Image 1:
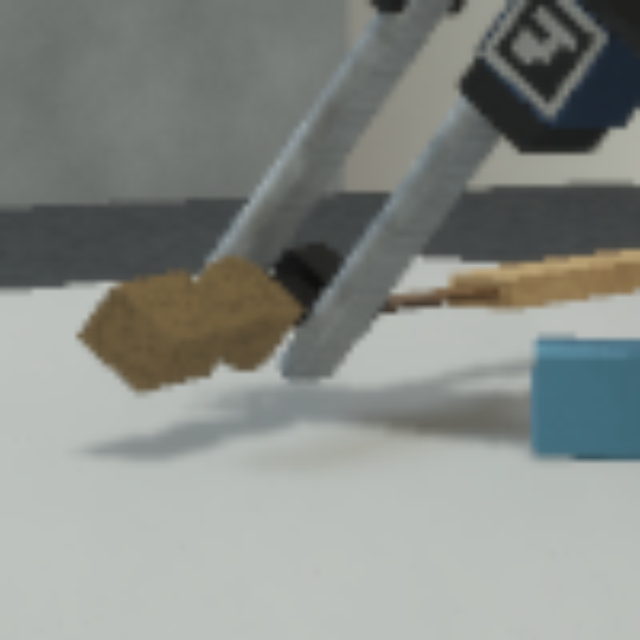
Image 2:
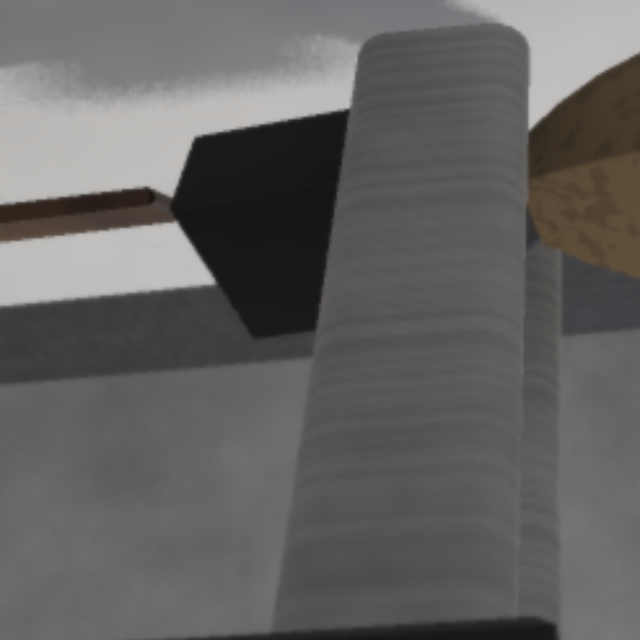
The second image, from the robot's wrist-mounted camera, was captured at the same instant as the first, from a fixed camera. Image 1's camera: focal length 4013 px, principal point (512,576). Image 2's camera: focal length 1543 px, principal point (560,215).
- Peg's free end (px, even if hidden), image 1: (352,308)
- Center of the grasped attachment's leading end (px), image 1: (342,289)
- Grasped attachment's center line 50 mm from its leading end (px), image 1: (202,321)
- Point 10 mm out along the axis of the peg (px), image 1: (316,313)
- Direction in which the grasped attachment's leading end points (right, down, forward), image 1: [0.36, -0.16, 0.92]
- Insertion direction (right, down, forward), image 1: [0.53, -0.13, 0.84]
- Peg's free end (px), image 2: (172,203)
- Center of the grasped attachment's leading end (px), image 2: (223,240)
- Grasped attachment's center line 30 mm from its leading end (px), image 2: (614,176)
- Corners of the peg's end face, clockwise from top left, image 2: (152,186), (189,202), (190,220), (153,204)
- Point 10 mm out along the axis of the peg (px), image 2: (302,188)
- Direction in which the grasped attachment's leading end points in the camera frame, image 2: [-0.96, 0.15, 0.25]
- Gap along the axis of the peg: 0.40 cm
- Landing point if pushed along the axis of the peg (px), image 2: (171,246)
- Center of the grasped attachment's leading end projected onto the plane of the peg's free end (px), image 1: (356,287)

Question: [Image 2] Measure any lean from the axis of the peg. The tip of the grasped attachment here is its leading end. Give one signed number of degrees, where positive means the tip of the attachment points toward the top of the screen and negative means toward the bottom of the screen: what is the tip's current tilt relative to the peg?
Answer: -2.4

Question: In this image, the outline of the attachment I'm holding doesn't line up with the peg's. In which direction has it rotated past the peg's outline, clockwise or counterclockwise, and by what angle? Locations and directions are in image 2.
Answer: Clockwise, 37.6°.

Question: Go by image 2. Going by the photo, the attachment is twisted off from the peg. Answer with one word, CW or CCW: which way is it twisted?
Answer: CW

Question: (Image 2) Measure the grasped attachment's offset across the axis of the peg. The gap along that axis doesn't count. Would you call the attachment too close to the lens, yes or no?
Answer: Yes

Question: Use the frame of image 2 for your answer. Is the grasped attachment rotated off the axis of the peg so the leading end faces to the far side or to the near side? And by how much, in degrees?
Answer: Far side, 10.0 deg

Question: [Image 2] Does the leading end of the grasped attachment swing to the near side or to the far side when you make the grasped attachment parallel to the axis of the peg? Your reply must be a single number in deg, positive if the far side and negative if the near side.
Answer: -10.0

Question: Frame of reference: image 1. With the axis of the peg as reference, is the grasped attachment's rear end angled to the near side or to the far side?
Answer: Near side

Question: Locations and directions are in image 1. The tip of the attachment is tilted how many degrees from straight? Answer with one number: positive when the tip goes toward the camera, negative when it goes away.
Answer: -10.1°
